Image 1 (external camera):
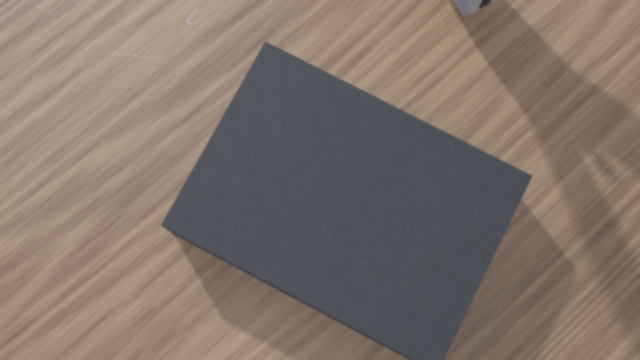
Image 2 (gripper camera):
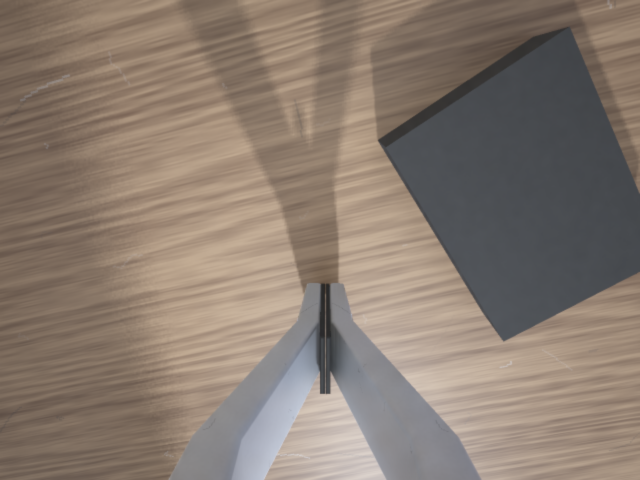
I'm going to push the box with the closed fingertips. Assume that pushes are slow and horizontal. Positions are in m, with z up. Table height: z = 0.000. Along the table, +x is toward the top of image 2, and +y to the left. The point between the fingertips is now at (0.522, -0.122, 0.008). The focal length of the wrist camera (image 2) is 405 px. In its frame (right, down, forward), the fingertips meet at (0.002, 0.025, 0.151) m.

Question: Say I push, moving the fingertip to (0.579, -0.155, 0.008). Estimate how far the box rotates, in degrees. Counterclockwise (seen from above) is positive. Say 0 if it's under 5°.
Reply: -25

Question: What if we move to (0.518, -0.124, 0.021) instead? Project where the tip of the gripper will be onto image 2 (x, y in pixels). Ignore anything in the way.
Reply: (331, 336)

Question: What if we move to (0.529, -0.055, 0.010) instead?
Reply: (142, 291)
